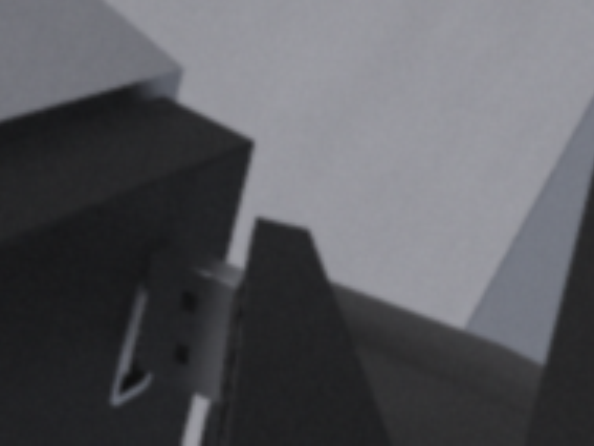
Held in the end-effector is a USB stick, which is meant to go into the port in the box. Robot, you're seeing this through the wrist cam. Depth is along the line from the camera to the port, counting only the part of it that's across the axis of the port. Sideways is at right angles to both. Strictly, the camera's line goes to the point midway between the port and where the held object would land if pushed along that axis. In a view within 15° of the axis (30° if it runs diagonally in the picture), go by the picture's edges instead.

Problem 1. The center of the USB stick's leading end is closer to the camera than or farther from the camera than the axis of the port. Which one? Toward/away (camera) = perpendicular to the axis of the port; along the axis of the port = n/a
closer
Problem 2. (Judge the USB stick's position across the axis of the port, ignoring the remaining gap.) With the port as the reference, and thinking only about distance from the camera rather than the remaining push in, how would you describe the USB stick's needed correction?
Further from the camera
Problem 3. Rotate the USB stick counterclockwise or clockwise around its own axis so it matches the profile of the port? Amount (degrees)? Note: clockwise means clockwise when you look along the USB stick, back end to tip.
counterclockwise, 2.3°
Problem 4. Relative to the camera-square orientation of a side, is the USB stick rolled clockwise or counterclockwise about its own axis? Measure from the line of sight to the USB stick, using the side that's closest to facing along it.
counterclockwise
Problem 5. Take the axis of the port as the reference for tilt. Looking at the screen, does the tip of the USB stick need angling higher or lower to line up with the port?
Higher
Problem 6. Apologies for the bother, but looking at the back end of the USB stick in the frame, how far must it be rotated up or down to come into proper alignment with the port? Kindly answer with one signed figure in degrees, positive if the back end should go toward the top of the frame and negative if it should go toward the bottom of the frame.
-6.8°
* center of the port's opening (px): (144, 333)
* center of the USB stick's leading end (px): (155, 303)
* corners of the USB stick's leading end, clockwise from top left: (150, 251), (175, 241), (159, 354), (133, 368)
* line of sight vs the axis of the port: 62.9°
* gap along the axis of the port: 1.0 mm
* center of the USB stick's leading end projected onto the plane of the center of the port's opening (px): (148, 299)
